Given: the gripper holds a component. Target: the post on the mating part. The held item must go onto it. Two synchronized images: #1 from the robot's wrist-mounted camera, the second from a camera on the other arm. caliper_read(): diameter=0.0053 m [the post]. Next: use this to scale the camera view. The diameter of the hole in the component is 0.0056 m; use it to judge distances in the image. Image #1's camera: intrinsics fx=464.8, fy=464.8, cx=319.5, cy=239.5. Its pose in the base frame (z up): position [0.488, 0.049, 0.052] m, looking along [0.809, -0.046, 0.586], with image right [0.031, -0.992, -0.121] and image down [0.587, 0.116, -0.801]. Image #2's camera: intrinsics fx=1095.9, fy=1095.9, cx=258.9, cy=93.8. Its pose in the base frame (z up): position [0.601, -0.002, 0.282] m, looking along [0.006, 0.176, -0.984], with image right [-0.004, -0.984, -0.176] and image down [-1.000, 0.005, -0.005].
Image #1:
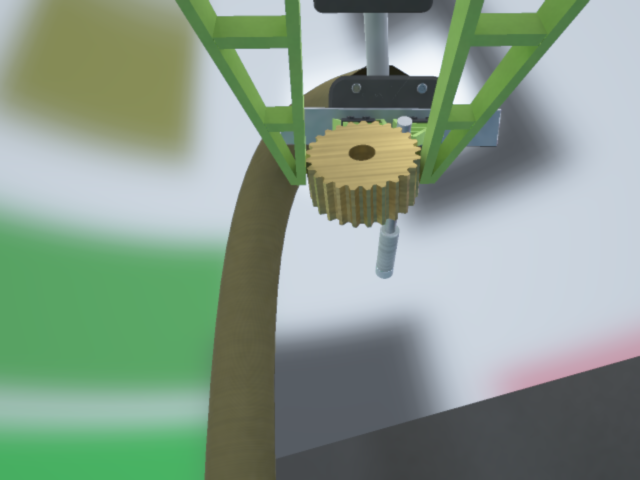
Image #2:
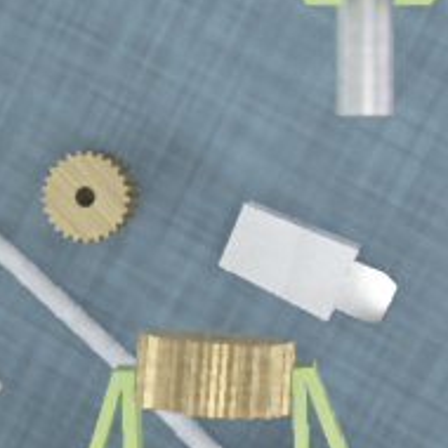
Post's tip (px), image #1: (404, 121)
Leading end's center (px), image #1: (363, 190)
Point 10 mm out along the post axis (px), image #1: (407, 97)
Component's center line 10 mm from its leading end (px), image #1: (362, 152)
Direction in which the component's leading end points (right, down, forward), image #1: [0.10, 0.69, 0.72]
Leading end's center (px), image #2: (217, 337)
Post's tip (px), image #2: (364, 115)
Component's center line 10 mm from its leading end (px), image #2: (211, 405)
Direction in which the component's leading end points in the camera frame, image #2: [0.07, -0.99, 0.14]
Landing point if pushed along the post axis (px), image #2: (217, 120)
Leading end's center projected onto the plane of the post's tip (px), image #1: (358, 272)

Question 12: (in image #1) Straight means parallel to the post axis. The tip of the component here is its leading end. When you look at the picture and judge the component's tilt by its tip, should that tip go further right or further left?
The tip should go further left.

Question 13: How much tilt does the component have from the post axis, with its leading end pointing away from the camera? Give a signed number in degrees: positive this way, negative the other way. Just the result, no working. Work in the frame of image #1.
-6

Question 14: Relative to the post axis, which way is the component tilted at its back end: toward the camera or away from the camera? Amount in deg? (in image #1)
6° away

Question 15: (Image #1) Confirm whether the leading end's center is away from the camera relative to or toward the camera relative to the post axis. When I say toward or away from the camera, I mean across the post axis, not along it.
Toward

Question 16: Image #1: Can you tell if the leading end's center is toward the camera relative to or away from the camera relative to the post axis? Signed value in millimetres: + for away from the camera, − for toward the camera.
-67.1
